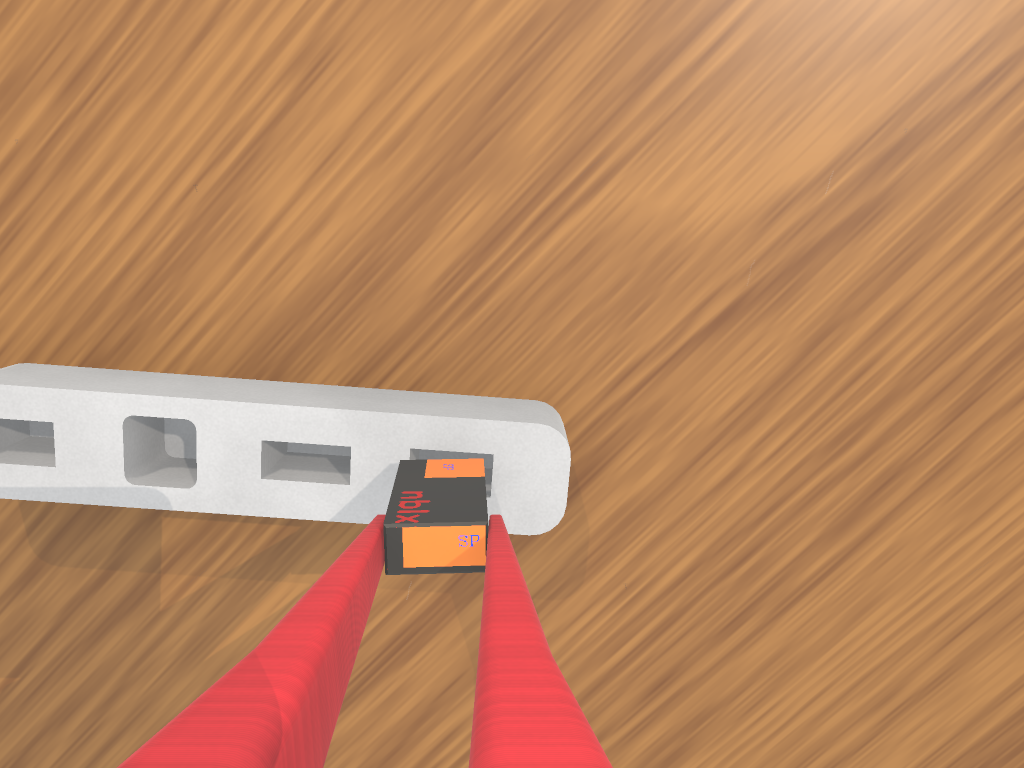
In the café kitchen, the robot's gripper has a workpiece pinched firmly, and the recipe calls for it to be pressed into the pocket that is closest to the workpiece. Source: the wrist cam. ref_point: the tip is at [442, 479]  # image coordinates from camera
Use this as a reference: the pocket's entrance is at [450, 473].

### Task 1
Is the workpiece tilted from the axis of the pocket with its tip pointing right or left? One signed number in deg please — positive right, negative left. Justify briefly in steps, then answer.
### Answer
Tip at [442, 479]
30 mm back along its center line: [438, 528]
If it were straight, that would be at [430, 527]
The difference has a component of 8.3 px right
At about 4.77 px/mm, that's 8.3 / 4.77 = 1.7 mm
Its tail end leans asin(1.7 / 30) = 3° that way, so its tip points left
Answer: -3
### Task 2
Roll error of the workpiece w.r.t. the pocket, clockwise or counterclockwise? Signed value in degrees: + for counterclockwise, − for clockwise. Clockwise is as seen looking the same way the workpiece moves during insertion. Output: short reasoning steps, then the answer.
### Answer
Across its tip, its midline runs from [403, 480] to [481, 478]
Matched to the pocket, that would run from [403, 477] to [481, 481]
So it's rolled about 4° counterclockwise
Answer: 4
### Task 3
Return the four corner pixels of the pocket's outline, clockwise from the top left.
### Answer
[410, 448], [493, 454], [490, 497], [408, 491]
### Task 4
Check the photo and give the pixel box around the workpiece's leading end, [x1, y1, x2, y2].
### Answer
[402, 459, 481, 498]
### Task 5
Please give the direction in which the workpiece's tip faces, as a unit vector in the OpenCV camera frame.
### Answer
[-0.06, -0.22, 0.97]
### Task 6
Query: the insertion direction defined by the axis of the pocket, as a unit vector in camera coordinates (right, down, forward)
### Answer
[0.00, -0.21, 0.98]
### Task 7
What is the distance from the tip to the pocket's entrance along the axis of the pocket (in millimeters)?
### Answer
4.9 mm
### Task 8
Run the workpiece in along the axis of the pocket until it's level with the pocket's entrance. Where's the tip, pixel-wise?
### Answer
[444, 472]
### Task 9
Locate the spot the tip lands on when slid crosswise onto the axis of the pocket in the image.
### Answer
[449, 479]
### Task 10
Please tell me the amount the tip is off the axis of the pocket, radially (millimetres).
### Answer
1.6 mm
